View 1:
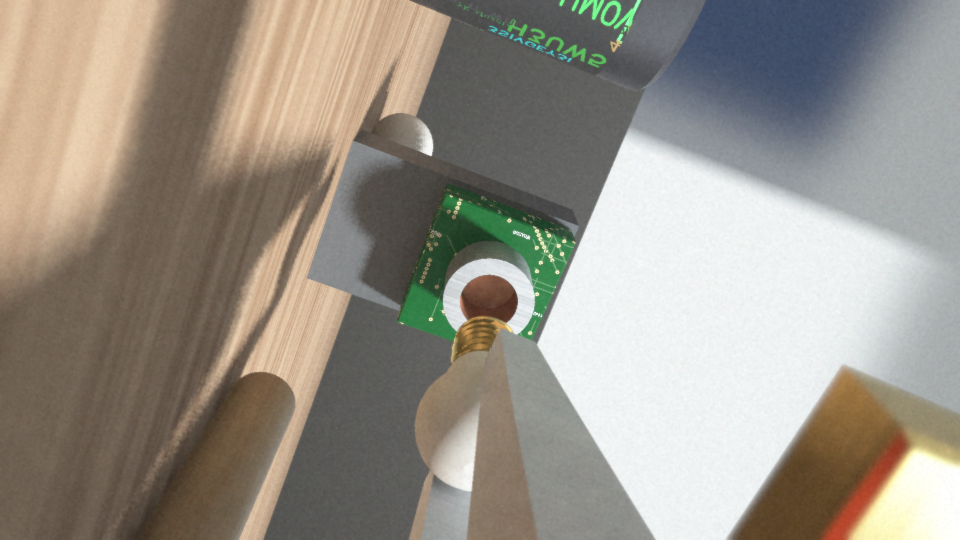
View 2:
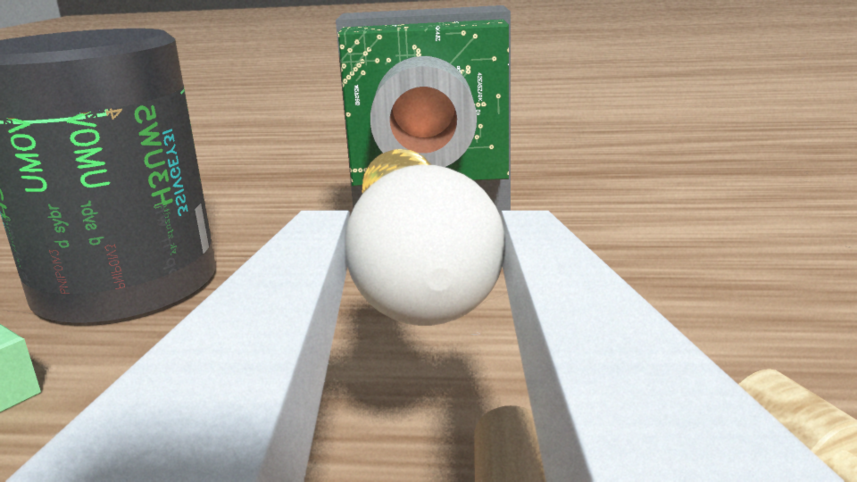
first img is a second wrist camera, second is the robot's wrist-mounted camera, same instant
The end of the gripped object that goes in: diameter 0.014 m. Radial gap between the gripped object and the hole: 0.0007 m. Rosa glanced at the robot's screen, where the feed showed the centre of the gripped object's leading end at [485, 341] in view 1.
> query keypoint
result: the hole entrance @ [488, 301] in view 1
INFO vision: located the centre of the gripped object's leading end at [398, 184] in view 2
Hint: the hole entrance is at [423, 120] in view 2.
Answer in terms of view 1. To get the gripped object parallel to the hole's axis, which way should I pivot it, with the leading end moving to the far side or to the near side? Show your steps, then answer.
Leading end at [485, 341]
30 mm back along its center line: [476, 430]
If it were straight, that would be at [487, 410]
The difference has a component of 21.4 px to the far side
At about 4.72 px/mm, that's 21.4 / 4.72 = 4.5 mm
Its rear end leans asin(4.5 / 30) = 9° that way, so its leading end points to the near side
Final answer: far side

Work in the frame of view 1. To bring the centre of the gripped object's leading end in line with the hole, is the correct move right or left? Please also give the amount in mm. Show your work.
Leading end at [485, 341], hole at [488, 301]
Gap along the axis ≈ 35.9 mm
Pushed straight in, it lands at [484, 282]
Its miss has a component of 3.9 px left
Scale that way ≈ 3.8 px/mm
Offset = 3.9 / 3.8 = 1.0 mm
Final answer: 1.0 mm right

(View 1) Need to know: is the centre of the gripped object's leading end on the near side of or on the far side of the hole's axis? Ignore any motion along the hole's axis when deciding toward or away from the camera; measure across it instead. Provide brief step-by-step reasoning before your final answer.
View 1: leading end at [485, 341], hole at [488, 301]
View 2: leading end at [398, 184], hole at [423, 120]
Let g be the gap along the axis, d the offset away from view 1's camera, and s the offset to the right in view 1
s ≈ -1.0 mm
In view 1 it looks 8.6 mm out along the axis: 0.38 g + 0.93 d + 0.01 s = 8.6
In view 2 it looks 11.5 mm out along the axis: 0.23 g - 0.43 d - 0.87 s = 11.5
Solving: g = 36.0 mm, d = -5.5 mm
Final answer: near side

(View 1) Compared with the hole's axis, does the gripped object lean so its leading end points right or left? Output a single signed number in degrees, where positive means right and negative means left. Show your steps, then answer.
Leading end at [485, 341]
30 mm back along its center line: [476, 430]
If it were straight, that would be at [487, 410]
The difference has a component of 10.8 px left
At about 5.39 px/mm, that's 10.8 / 5.39 = 2.0 mm
Its rear end leans asin(2.0 / 30) = 4° that way, so its leading end points right
Final answer: 4

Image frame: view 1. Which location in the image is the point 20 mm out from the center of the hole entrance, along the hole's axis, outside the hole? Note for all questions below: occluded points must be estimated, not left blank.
[489, 333]

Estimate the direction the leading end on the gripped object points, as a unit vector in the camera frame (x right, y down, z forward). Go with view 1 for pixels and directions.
[0.06, -0.48, 0.87]

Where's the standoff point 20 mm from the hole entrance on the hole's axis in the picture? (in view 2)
[423, 143]

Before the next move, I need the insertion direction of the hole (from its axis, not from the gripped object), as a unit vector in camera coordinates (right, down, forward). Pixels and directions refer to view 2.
[0.00, -0.39, 0.92]

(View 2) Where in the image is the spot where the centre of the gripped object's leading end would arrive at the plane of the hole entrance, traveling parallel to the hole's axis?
[404, 134]
